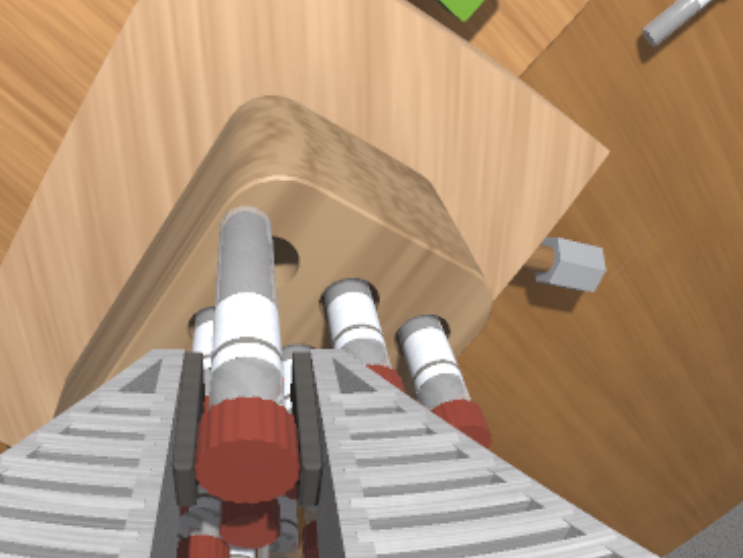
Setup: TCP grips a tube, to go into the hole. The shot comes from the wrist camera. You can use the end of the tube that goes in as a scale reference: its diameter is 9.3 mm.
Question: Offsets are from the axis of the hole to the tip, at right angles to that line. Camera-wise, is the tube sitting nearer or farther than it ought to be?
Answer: nearer
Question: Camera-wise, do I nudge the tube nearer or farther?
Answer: farther
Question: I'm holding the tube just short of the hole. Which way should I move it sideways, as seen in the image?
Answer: Right.
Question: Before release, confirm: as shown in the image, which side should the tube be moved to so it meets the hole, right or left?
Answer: Right
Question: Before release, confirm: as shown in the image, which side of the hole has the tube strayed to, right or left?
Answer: Left
